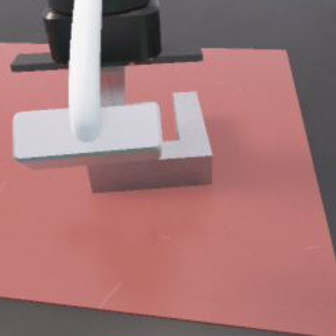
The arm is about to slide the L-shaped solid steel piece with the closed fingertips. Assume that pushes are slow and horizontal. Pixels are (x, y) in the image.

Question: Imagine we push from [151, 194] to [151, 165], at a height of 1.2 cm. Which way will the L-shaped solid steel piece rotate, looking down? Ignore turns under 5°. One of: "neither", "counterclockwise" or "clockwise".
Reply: clockwise

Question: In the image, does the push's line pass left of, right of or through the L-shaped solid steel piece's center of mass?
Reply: Left of it

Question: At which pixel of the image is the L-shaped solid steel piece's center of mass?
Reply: [170, 146]

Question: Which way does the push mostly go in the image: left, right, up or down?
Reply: up
